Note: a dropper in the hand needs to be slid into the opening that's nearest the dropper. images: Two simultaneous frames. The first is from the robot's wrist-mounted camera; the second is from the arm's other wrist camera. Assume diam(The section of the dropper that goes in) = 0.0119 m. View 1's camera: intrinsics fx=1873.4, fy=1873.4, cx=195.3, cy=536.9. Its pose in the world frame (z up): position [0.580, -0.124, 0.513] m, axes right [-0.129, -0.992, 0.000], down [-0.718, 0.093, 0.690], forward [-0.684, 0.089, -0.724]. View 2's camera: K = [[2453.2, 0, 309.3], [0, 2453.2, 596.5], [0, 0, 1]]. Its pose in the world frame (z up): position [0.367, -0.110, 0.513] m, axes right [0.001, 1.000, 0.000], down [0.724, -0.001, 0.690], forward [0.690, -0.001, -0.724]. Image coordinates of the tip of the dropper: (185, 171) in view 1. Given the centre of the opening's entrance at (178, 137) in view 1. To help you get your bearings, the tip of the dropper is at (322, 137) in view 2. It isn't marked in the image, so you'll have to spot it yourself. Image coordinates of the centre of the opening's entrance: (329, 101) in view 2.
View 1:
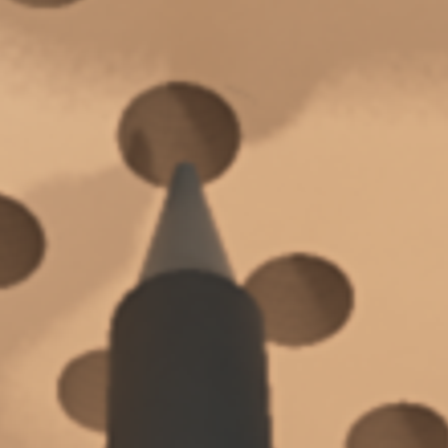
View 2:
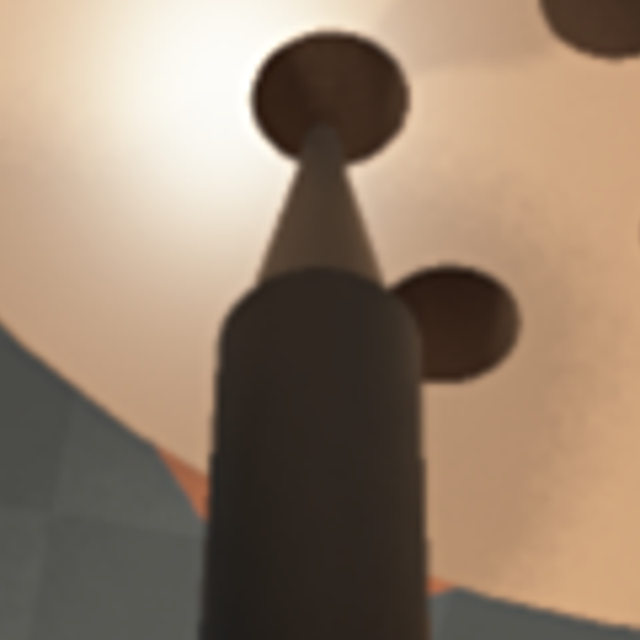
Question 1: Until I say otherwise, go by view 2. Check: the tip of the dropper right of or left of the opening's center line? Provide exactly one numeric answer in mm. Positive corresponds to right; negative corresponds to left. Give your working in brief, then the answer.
Tip at (322, 137), opening at (329, 101)
Gap along the axis ≈ 6.1 mm
Pushed straight in, it lands at (321, 96)
Its miss has a component of 7.7 px left
Scale that way ≈ 12.31 px/mm
Offset = 7.7 / 12.31 = 0.6 mm
Final answer: -0.6

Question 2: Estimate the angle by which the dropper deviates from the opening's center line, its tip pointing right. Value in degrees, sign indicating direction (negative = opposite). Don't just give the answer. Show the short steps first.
Tip at (322, 137)
50 mm back along its center line: (315, 566)
If it were straight, that would be at (324, 566)
The difference has a component of 9.3 px left
At about 15.47 px/mm, that's 9.3 / 15.47 = 0.6 mm
Its tail end leans asin(0.6 / 50) = 1° that way, so its tip points right
Final answer: 1

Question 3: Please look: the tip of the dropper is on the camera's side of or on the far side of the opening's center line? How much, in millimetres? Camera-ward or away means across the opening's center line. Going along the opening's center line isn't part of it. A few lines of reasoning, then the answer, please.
View 2: tip at (322, 137), opening at (329, 101)
View 1: tip at (185, 171), opening at (178, 137)
Let g be the gap along the axis, d the offset away from view 2's camera, and s the offset to the right in view 2
s ≈ -0.6 mm
In view 2 it looks 2.9 mm out along the axis: 0.53 g + 0.85 d = 2.9
In view 1 it looks 3.5 mm out along the axis: 0.52 g - 0.84 d + 0.13 s = 3.5
Solving: g = 6.2 mm, d = -0.4 mm
Final answer: 0.4 mm to the camera's side

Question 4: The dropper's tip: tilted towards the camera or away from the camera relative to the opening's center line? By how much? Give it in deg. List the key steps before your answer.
If it were straight, the dropper would be seen about 33° from end-on
It's seen about 33° from end-on
Its tail end leans 33 - 33 = 0°
Final answer: 0 degrees
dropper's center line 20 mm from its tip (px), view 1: (186, 286)
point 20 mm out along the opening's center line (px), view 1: (177, 246)
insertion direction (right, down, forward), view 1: [0.00, -0.69, 0.72]
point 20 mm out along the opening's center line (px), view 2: (331, 245)
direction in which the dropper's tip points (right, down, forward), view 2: [0.01, -0.69, 0.72]
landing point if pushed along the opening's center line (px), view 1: (185, 140)
